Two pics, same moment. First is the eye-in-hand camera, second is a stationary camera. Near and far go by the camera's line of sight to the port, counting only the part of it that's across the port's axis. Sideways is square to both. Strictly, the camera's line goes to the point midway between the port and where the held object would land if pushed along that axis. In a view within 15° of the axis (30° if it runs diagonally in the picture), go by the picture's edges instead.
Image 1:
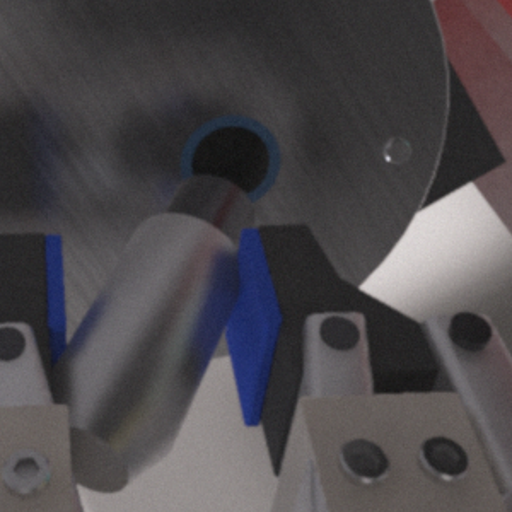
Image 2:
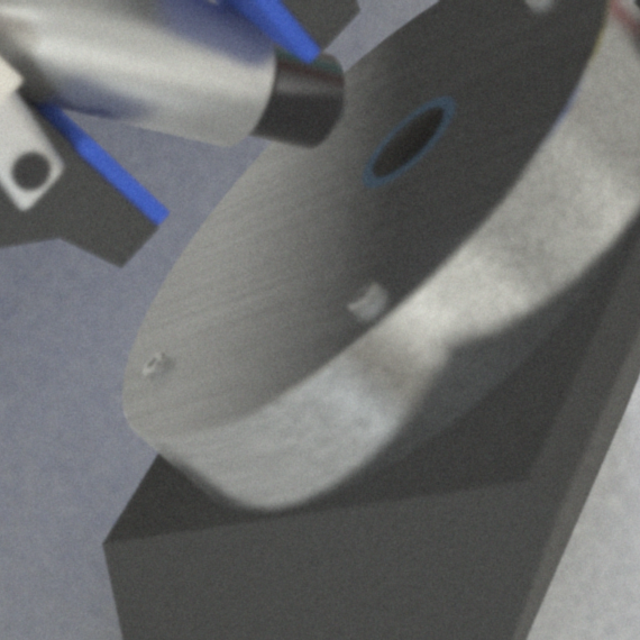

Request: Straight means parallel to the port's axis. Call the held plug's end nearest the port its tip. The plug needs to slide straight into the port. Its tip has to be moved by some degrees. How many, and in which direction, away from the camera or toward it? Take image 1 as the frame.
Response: 2.2 degrees, away from the camera.

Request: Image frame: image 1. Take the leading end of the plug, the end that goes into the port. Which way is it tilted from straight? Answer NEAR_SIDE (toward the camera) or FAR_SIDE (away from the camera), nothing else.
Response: NEAR_SIDE

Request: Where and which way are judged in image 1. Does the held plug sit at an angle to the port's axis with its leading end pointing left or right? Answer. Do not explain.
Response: right

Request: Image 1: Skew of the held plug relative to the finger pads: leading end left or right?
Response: right

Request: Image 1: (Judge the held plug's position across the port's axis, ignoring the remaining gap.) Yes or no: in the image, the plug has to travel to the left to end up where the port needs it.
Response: No

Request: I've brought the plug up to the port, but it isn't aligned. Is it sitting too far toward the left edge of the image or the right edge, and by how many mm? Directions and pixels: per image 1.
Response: The left edge, 4.5 mm
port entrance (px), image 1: (230, 162)
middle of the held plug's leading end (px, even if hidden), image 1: (218, 201)
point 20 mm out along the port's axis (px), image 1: (258, 212)
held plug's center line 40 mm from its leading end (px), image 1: (116, 397)
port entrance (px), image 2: (407, 141)
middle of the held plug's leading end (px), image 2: (327, 104)
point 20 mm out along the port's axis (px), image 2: (306, 37)
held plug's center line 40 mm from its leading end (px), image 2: (50, 31)
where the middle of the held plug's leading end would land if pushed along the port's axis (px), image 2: (389, 167)
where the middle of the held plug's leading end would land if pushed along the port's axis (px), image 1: (203, 172)

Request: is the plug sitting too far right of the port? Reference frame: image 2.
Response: no

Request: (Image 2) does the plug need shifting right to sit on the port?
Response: yes
